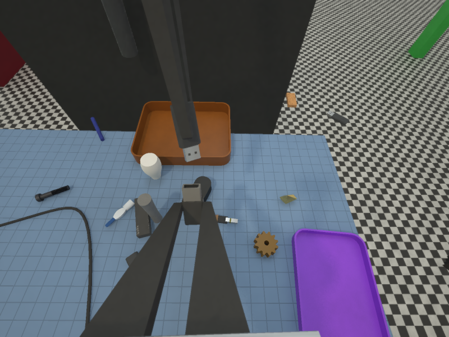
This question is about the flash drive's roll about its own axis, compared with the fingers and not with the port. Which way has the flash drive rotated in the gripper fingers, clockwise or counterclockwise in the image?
Counterclockwise
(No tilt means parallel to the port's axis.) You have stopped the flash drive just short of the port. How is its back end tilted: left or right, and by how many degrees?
Left, 5.1°
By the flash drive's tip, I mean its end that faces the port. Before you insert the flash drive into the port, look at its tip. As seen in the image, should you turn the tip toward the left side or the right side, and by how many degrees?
The left side, 5.1 degrees
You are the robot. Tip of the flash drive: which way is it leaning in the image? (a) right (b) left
a
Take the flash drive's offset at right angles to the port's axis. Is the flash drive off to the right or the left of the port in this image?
The right
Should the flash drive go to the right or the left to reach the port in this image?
The left
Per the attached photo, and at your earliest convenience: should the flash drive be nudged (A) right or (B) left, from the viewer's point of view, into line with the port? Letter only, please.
B
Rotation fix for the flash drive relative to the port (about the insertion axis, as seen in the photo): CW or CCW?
CW
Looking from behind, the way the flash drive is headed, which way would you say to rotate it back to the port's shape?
Clockwise.
